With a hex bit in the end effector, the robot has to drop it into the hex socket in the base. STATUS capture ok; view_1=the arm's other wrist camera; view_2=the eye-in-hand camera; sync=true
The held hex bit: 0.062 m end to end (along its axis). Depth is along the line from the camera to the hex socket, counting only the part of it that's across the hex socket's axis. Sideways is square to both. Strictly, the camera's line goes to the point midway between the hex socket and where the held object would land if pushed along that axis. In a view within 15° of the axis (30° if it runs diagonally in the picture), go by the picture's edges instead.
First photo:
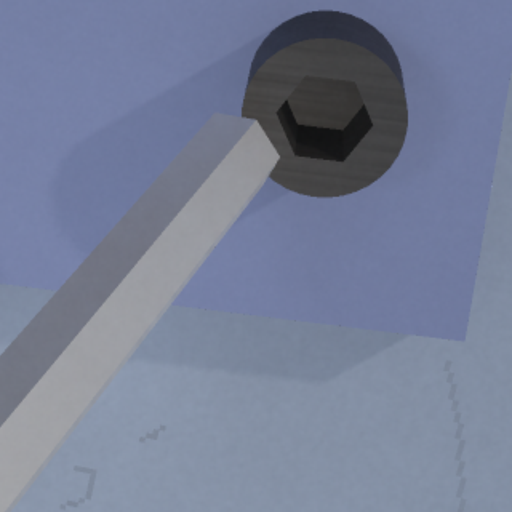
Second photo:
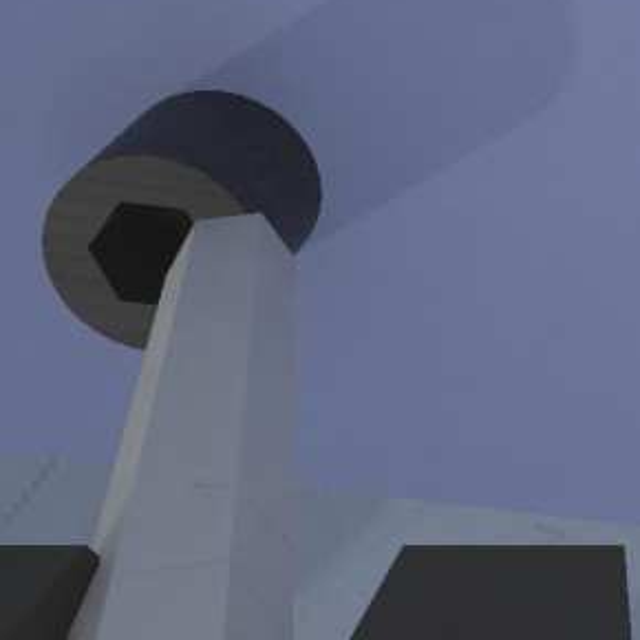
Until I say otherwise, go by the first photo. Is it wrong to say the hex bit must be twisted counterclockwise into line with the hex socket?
Yes
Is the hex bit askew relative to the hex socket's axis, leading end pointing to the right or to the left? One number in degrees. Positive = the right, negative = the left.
20
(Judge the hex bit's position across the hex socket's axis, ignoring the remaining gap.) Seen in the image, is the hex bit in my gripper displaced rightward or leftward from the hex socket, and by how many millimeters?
Leftward, 5.4 mm
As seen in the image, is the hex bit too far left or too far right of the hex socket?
Too far left
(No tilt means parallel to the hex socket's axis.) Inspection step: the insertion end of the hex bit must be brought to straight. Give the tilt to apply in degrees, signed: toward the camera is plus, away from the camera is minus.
-18°
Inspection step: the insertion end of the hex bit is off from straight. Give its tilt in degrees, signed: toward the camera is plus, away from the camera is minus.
18°
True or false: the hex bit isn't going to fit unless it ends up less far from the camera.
True
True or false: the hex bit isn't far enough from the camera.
False
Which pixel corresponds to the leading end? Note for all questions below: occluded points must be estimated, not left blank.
(241, 146)
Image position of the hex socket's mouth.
(324, 119)
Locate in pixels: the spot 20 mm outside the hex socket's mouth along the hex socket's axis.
(321, 225)
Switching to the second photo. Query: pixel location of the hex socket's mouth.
(152, 255)
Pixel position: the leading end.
(232, 266)
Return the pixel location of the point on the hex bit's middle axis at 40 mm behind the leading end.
(195, 527)
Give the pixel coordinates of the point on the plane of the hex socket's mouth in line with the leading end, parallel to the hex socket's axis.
(256, 238)
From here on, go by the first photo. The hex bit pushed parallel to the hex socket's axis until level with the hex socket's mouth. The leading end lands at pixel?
(243, 132)
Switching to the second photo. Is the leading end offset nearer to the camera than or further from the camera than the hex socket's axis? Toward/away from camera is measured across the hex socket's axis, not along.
nearer
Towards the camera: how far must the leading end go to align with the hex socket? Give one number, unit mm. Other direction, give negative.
-4.6
